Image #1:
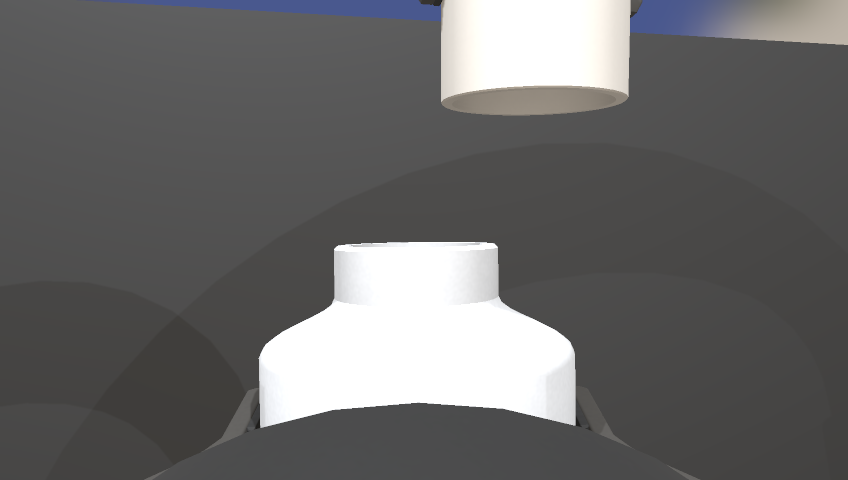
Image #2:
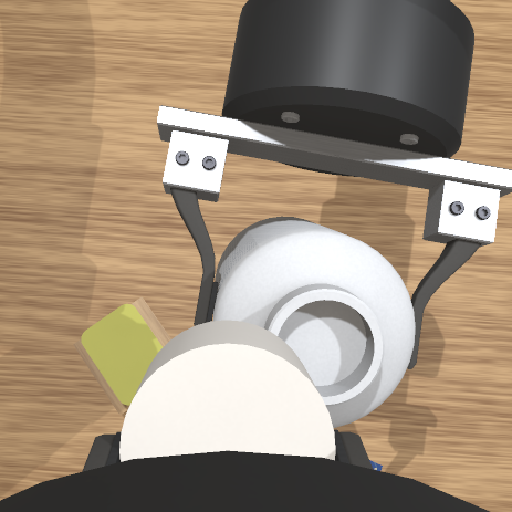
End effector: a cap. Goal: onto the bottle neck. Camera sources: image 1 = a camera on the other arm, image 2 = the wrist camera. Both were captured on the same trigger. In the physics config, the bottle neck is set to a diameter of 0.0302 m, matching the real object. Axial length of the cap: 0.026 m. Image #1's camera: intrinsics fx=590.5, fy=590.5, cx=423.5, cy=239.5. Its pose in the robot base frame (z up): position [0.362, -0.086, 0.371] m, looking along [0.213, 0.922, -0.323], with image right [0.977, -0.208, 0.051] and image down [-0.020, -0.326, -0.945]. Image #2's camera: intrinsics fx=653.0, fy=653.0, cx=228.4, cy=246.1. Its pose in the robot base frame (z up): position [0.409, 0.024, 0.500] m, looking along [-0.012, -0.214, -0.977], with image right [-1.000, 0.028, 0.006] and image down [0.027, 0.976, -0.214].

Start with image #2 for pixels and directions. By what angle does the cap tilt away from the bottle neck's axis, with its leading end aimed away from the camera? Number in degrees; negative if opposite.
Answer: 3
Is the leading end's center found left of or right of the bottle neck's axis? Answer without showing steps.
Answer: left
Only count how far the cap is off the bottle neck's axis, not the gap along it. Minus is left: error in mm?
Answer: -25 mm
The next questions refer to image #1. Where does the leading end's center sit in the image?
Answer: [532, 103]
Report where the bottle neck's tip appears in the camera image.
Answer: [415, 244]
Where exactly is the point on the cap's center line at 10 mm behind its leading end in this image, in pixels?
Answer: [532, 52]
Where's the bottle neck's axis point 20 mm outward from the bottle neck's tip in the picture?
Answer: [414, 136]
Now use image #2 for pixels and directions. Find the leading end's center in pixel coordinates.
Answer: [226, 406]
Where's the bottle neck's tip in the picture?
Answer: [325, 348]
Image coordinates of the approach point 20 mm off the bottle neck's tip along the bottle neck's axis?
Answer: [339, 371]
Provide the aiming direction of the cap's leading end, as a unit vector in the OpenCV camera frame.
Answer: [-0.01, -0.04, 1.00]
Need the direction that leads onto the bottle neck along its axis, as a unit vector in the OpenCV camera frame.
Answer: [-0.01, -0.09, 1.00]
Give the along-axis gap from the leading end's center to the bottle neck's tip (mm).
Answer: 28 mm
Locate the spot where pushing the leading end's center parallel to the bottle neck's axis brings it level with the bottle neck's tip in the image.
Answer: [225, 369]
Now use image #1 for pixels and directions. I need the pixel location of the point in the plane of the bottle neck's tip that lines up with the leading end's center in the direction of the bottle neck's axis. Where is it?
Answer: [533, 241]
